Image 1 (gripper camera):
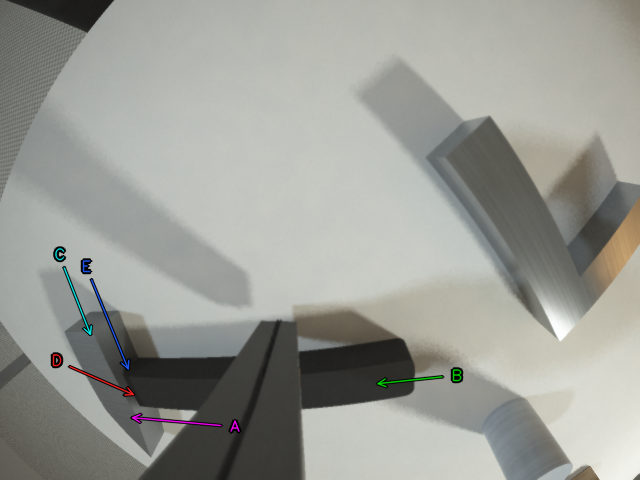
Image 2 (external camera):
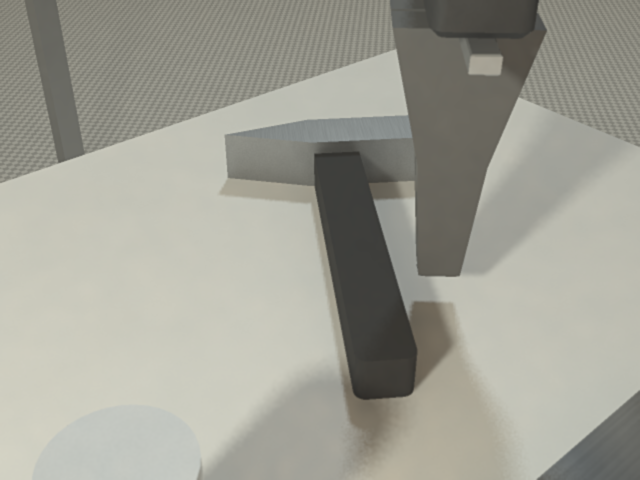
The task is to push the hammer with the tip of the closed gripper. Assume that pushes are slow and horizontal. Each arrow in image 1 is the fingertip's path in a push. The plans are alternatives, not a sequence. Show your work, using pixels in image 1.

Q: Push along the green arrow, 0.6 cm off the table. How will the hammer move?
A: Center of mass: (128, 380)
Path: (442, 376) to (378, 383)
Looking along the push, its line passes 0.1 cm right of the center of mass.
That leaves almost no lever to turn it.
Answer: It slides along with almost no turn.

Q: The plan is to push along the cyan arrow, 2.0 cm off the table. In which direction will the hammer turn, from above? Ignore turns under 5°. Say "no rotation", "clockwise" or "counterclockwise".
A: Center of mass: (128, 380)
Path: (64, 267) to (90, 334)
Looking along the push, its line passes 0.3 cm right of the center of mass.
That leaves almost no lever to turn it.
Answer: no rotation
